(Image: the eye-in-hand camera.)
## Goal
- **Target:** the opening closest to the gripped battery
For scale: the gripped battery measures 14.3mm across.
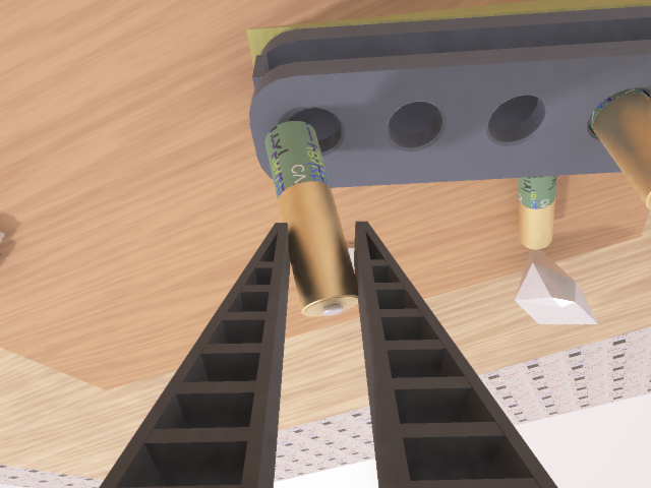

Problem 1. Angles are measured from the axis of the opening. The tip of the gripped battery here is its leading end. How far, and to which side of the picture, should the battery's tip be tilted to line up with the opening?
13° to the right
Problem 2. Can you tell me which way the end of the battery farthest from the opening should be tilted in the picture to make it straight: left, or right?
Left
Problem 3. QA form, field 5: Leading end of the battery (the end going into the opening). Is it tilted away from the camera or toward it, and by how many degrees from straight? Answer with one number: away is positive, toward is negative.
-14°
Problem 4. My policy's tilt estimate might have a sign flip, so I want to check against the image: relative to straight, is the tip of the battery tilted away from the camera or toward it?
The tip is tilted toward the camera.
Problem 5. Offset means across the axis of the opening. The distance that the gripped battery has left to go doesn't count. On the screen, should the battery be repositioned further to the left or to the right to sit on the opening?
It should be repositioned further to the right.
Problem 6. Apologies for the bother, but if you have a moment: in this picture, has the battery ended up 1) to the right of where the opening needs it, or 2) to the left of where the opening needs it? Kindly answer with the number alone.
2
